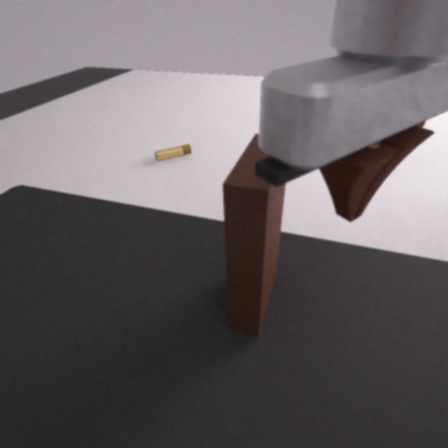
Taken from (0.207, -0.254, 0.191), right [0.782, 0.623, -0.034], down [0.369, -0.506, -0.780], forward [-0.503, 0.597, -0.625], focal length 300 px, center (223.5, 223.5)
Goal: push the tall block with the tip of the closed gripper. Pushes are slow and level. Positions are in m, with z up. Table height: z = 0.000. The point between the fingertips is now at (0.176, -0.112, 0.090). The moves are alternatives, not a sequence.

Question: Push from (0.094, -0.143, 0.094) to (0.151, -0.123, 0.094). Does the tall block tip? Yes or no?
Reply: Yes

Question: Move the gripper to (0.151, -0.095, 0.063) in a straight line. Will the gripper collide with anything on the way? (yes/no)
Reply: yes

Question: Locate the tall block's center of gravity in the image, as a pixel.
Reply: (257, 242)
